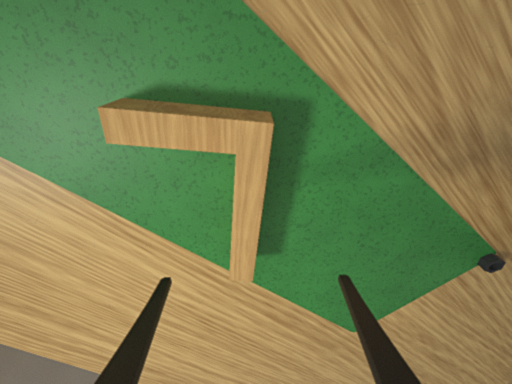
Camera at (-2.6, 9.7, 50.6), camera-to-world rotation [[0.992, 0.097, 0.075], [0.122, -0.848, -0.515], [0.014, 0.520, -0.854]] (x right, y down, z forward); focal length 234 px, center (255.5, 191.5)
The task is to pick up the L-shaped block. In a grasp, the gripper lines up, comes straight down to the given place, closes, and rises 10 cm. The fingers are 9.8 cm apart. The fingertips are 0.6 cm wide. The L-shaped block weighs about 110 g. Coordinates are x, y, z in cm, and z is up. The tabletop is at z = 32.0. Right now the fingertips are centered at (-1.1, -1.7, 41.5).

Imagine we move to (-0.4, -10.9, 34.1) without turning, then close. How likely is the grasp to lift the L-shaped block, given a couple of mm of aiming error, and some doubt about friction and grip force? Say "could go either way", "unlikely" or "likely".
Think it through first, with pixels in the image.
Open fingertips: (204, 278) and (296, 276)
Their height above the table: 2.1 cm
Way in: clear.
Between the pads: nothing. They close 0.5 cm to the side of it.
Answer: unlikely
